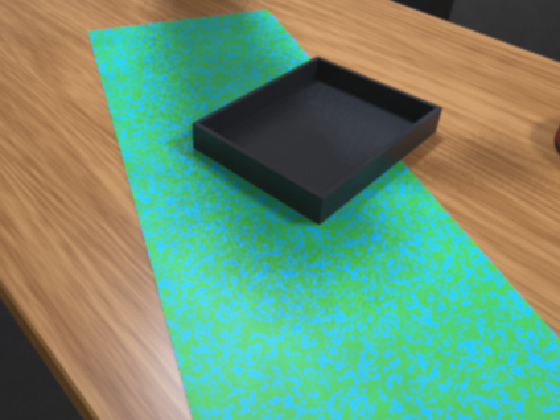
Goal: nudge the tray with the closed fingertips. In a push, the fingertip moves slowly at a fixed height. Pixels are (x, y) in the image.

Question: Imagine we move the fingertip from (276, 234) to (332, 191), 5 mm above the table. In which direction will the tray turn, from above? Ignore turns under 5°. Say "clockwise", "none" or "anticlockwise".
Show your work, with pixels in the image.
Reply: In the image, it goes mostly right.
The center of mass is at (317, 132).
The push's line passes below the center of mass.
Pushing right, below the center of mass, turns it counterclockwise.
Answer: anticlockwise
